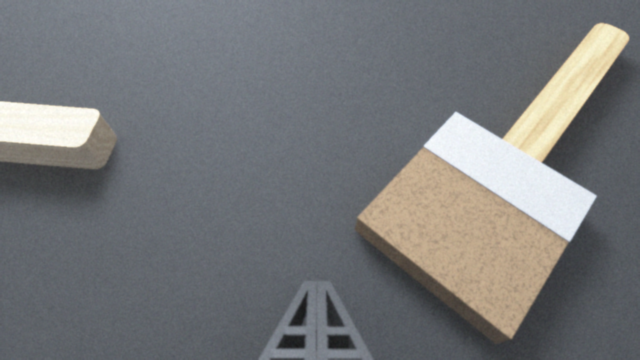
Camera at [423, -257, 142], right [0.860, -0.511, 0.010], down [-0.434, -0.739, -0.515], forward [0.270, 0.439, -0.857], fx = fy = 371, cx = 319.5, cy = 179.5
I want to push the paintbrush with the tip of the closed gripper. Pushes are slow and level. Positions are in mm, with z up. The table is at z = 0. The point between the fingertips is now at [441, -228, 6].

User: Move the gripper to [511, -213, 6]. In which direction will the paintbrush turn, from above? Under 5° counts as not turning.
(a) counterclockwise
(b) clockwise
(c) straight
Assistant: b

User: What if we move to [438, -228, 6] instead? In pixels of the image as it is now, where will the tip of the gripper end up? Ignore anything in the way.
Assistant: [310, 294]
